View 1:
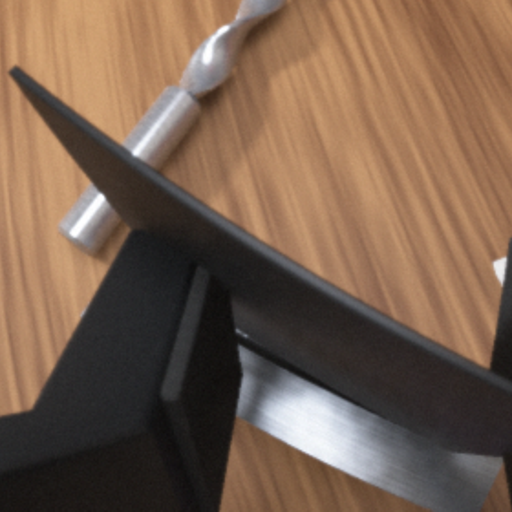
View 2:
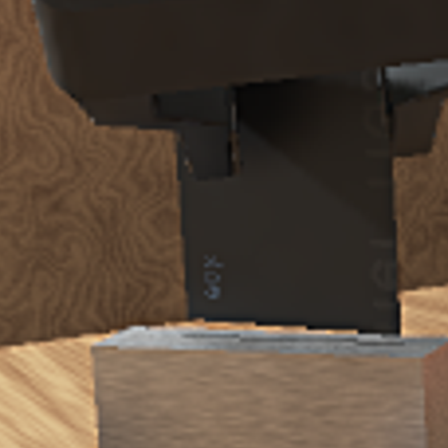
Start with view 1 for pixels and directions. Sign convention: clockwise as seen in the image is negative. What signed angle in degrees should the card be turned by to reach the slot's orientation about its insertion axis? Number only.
4
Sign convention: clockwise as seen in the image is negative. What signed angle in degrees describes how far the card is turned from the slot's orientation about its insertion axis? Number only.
-4
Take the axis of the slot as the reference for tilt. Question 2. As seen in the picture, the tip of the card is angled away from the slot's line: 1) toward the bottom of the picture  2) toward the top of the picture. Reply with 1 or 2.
2
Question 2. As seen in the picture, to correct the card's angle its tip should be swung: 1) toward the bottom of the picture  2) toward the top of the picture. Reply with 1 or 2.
1
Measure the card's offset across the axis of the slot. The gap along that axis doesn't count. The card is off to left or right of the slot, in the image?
Right
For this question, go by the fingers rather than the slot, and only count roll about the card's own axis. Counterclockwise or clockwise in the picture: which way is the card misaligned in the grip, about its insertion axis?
clockwise
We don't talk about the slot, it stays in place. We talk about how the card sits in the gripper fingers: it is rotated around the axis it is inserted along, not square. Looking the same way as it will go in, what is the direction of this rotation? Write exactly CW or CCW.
CW
